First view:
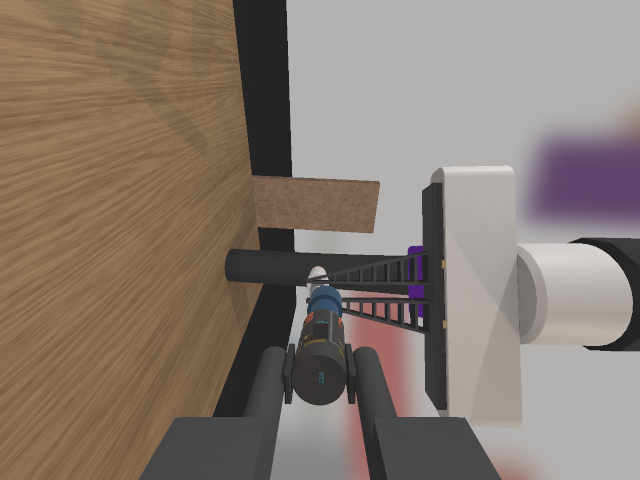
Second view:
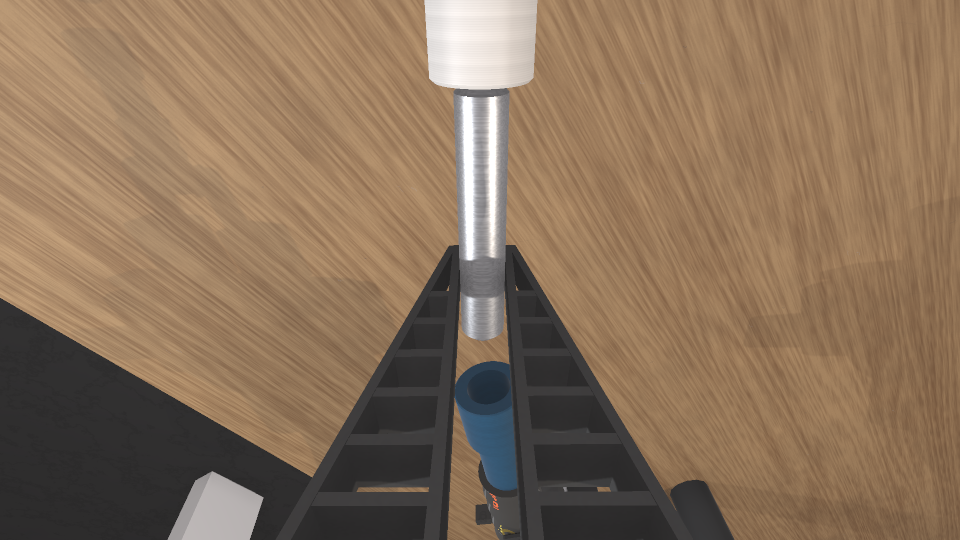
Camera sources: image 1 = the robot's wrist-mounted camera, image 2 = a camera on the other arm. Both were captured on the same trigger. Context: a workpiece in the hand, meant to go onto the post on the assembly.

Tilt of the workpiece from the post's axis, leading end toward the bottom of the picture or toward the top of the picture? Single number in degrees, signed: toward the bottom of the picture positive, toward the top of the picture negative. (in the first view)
-9

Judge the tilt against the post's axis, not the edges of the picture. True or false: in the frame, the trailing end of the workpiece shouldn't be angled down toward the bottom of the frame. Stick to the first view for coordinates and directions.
True

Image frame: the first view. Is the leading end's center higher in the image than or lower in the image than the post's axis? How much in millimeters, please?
lower, 1.3 mm

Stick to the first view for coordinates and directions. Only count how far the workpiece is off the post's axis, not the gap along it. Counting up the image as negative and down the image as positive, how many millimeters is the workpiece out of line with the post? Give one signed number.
+1.3 mm

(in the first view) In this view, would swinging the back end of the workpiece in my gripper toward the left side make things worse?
Yes

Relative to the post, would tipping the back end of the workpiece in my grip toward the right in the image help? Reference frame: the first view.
Yes
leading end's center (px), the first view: (325, 300)
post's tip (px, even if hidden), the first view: (317, 294)
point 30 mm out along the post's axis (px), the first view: (317, 304)
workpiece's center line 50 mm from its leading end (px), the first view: (321, 349)
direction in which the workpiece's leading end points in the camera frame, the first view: [0.05, -0.11, 0.99]
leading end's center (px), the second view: (488, 386)
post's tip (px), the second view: (482, 332)
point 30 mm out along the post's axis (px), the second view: (483, 421)
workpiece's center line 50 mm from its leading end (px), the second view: (515, 499)
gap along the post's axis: 12.7 mm
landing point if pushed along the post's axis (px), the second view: (488, 344)
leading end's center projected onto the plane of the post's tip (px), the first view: (325, 296)

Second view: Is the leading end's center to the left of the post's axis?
no

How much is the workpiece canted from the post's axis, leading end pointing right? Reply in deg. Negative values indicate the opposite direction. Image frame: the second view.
-9

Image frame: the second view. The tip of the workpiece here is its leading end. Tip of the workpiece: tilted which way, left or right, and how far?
9° to the left
